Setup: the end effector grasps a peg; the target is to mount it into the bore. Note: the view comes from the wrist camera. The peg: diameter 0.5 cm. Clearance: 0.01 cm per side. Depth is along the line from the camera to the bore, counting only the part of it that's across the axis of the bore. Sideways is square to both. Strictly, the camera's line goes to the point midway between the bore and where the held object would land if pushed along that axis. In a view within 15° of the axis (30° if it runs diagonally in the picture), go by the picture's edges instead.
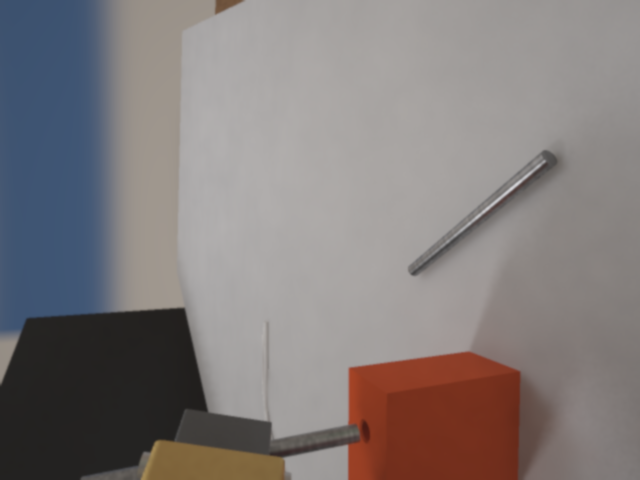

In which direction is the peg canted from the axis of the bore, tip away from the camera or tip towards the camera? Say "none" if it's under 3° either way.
towards
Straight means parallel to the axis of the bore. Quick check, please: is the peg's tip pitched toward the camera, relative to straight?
Yes
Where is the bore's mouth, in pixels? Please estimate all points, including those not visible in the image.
(364, 431)
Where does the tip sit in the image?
(357, 432)
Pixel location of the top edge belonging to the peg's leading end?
(355, 423)
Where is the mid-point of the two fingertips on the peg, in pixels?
(222, 452)
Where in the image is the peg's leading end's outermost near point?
(359, 432)
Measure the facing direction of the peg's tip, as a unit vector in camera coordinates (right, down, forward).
[0.98, -0.12, 0.17]
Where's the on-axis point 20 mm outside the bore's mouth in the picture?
(297, 444)
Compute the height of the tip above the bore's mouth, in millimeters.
2.2 mm
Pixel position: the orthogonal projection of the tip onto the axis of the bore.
(357, 432)
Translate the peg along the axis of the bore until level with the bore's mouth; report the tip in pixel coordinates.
(364, 431)
